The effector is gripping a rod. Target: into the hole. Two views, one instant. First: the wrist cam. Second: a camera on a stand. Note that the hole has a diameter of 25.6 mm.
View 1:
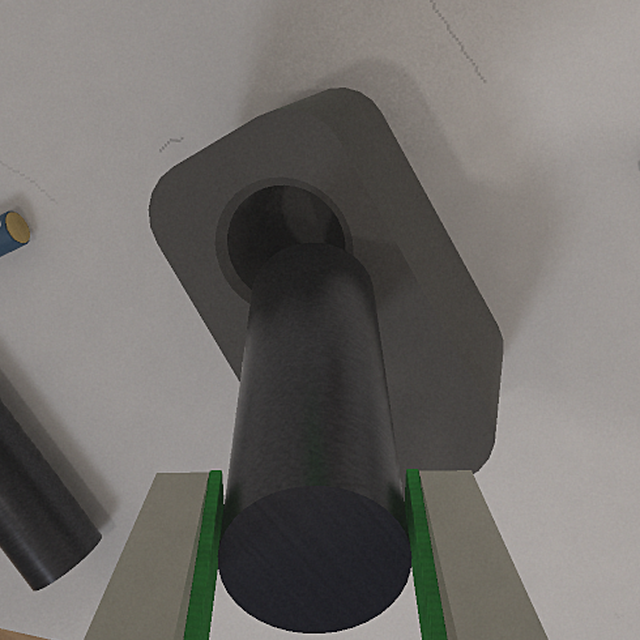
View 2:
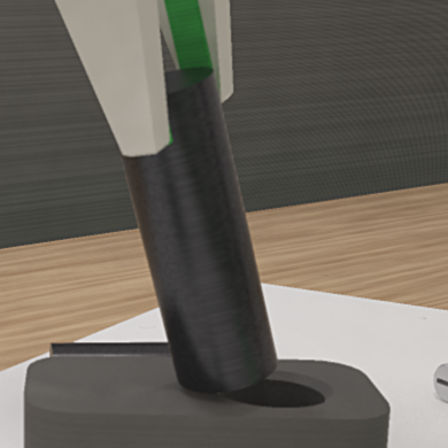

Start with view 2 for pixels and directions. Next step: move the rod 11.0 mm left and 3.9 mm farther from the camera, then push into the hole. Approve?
Not yet. That move goes the wrong way. Swing the rod's tail end 14° right and 9° farther from the camera, pivoting on its tip. Shift the rod 11.0 mm right and 3.9 mm farther from the camera. Then push it straight in.
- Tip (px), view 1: (312, 298)
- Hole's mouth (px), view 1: (283, 248)
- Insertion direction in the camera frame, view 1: [0.23, -0.27, 0.93]
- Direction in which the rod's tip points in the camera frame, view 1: [0.00, -0.43, 0.90]
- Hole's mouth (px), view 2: (271, 387)
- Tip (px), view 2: (226, 368)
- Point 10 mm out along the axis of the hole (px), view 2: (273, 349)
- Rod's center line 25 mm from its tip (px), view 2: (205, 277)
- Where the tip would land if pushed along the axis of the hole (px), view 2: (226, 389)
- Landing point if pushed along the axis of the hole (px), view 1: (318, 291)
